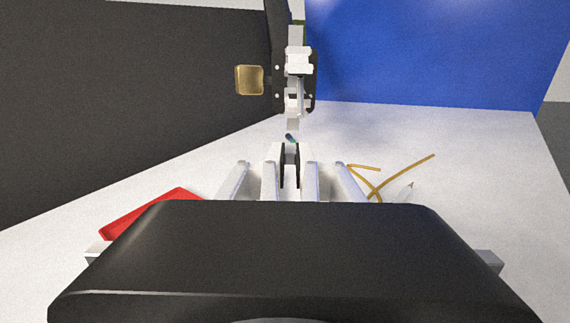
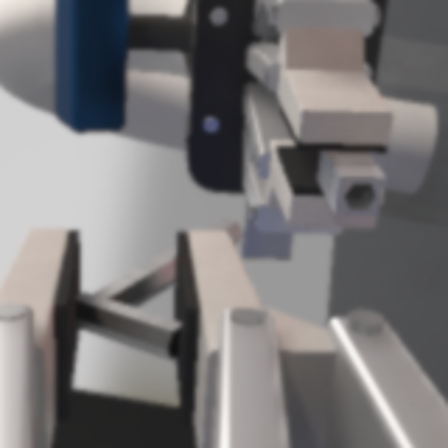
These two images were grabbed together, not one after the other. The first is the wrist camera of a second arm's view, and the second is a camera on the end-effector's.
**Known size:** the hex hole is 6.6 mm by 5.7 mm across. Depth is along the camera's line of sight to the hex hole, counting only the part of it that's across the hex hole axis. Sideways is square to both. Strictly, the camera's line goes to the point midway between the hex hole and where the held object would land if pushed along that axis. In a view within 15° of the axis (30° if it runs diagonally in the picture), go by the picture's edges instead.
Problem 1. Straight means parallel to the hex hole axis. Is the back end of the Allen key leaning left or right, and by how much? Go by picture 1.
Right, 3°
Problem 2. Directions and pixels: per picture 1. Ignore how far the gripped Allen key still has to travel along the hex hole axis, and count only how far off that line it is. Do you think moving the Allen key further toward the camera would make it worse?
Yes
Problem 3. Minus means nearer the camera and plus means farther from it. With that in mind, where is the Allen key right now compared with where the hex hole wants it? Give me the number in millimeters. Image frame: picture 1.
-24.5 mm
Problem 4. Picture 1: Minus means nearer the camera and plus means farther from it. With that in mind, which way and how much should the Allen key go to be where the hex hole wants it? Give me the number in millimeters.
+24.5 mm
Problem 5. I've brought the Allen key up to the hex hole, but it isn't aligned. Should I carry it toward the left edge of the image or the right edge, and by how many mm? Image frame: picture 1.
The left edge, 9.5 mm
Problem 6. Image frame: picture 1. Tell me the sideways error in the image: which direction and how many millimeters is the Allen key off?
Right, 9.5 mm
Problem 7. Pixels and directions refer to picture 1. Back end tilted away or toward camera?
toward
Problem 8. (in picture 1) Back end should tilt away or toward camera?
away
